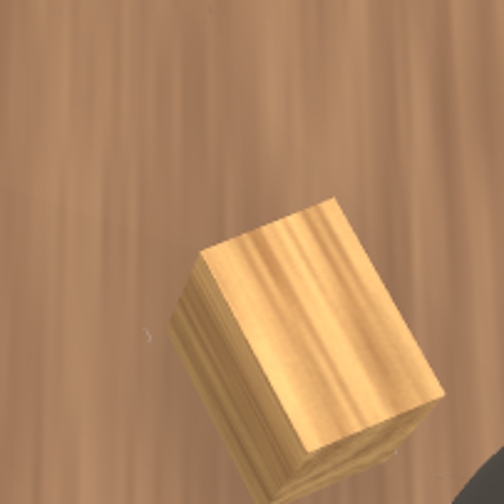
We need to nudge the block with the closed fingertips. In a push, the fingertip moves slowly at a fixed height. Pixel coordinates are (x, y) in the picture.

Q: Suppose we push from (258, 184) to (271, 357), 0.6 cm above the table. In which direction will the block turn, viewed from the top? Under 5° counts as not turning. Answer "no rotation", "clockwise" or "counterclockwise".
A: no rotation
